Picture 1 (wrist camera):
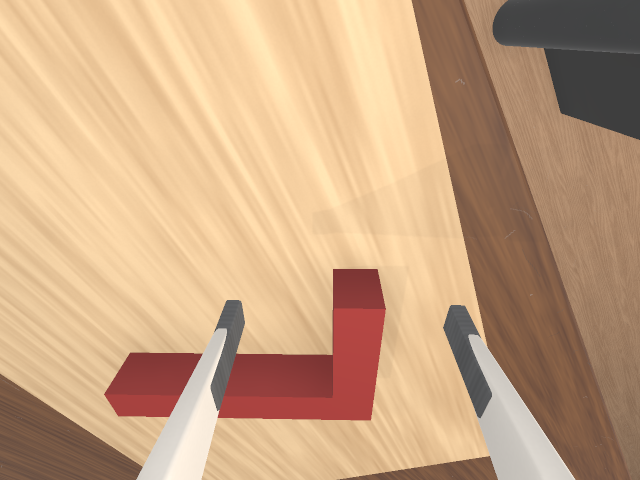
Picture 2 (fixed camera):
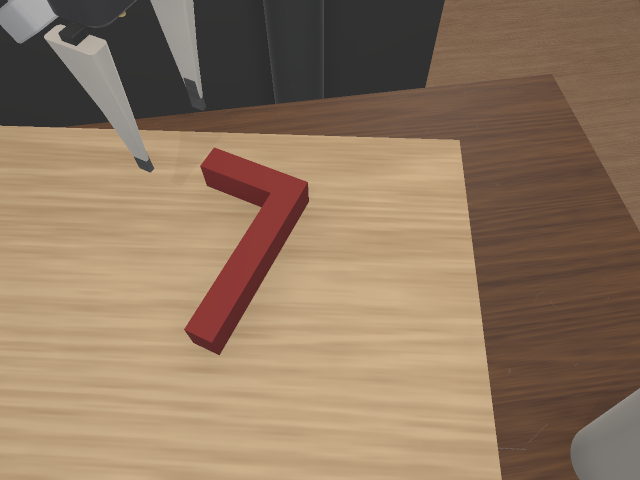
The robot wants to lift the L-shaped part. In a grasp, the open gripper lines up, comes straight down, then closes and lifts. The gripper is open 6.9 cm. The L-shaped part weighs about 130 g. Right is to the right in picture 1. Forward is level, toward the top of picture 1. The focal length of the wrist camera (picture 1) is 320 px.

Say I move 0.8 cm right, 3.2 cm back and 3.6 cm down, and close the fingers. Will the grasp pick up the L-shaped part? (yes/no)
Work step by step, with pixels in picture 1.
Open fingertips: (283, 305) and (425, 308)
Their height above the table: 1.6 cm
Way in: clear.
The fingers overlap it by 1.2 cm from their tips.
Width at the pads: 2.2 cm
Once gripped, the pads press on it head-on.
Weight: about 130 g
Center of mass: (276, 371), 7.1 cm horizontally from the middle of where it's gripped
The pads can hold that.
Answer: yes
